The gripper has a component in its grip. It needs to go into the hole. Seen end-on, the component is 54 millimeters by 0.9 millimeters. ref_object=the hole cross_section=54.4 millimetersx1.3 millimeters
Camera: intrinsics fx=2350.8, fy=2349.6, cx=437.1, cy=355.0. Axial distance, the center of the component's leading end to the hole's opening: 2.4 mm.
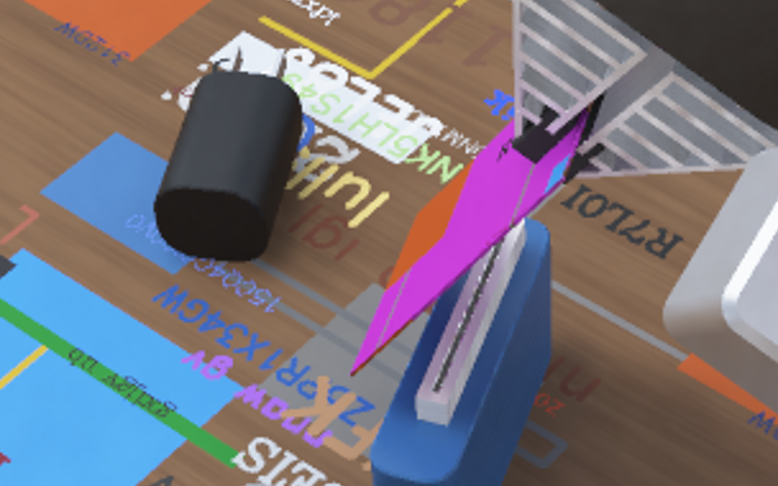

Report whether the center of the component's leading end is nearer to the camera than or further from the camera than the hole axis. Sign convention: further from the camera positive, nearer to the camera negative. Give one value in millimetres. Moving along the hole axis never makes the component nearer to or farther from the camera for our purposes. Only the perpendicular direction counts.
3.3
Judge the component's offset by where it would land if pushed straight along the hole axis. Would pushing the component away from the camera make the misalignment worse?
Yes
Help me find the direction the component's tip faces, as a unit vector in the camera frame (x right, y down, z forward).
[-0.52, 0.46, 0.72]
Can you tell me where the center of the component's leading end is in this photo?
[385, 293]
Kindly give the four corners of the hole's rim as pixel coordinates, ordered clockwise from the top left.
[502, 227], [508, 228], [439, 388], [433, 387]
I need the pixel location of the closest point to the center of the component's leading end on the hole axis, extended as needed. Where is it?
[471, 298]
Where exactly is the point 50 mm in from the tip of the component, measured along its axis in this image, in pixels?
[500, 183]
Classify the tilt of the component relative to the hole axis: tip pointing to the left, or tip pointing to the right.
left
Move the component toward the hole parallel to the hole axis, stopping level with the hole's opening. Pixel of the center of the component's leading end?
[385, 300]
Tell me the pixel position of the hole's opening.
[472, 305]
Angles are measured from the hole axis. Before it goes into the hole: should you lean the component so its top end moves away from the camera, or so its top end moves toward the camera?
away
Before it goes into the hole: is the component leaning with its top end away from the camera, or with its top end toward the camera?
toward
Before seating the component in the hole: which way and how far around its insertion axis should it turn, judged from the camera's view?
clockwise 2°
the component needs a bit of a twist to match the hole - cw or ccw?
cw
